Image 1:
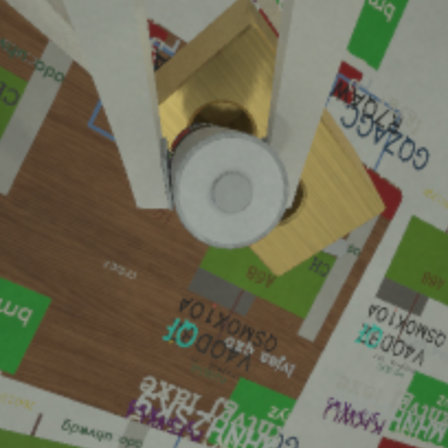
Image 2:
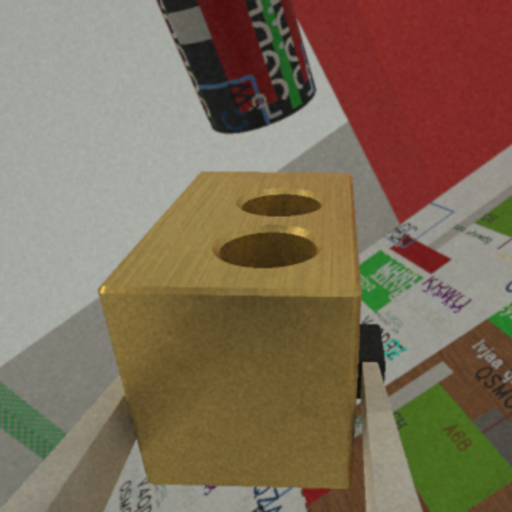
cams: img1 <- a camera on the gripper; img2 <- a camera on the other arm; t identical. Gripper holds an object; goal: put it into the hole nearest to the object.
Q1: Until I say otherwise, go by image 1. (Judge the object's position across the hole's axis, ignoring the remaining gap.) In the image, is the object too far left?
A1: Yes
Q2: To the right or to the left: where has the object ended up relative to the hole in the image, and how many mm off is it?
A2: To the left, 5 mm
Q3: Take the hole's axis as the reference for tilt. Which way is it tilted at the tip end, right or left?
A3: left
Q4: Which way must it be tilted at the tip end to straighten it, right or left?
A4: right
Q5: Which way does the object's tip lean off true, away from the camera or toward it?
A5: Away
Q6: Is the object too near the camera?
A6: Yes
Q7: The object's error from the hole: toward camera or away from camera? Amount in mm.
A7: Toward camera, 4 mm.
